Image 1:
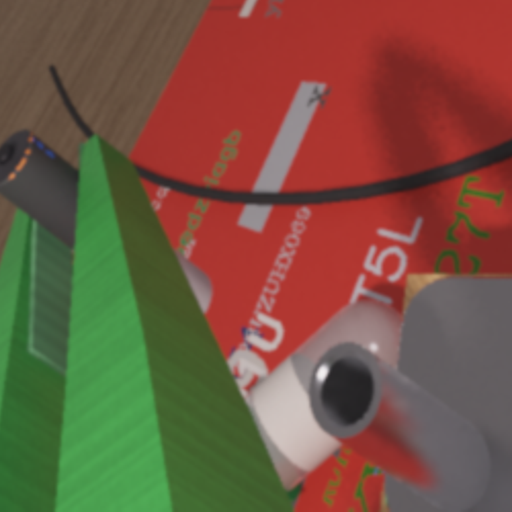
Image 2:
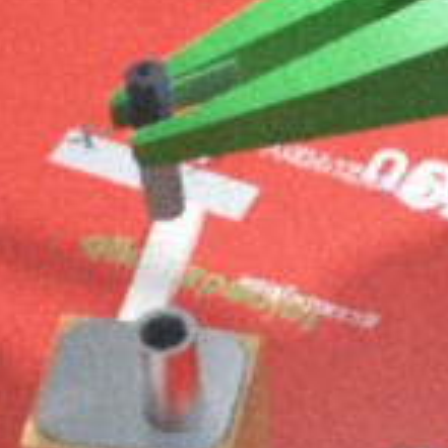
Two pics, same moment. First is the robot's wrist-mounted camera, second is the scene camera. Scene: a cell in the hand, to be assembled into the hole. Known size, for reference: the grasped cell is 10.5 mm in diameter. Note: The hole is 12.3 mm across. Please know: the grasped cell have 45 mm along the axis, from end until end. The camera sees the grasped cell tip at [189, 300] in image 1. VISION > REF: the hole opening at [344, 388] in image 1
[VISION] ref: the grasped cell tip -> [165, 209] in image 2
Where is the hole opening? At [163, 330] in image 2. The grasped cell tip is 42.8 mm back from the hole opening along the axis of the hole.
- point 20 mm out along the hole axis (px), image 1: [272, 338]
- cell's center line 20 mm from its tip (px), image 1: [110, 237]
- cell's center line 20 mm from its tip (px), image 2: [156, 148]
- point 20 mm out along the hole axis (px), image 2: [156, 278]
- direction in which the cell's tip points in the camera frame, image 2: [0.10, 0.64, 0.77]
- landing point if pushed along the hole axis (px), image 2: [180, 323]
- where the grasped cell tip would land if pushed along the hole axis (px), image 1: [353, 412]
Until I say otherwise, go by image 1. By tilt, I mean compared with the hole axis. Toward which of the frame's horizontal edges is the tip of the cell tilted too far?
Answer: Toward the bottom edge
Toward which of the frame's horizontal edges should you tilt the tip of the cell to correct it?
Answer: Toward the top edge
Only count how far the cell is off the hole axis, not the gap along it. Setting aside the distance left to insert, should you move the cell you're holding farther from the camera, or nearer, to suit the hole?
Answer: Farther
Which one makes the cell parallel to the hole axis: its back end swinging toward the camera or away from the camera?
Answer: away
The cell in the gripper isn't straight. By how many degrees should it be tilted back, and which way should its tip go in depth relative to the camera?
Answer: 2°, tip toward the camera
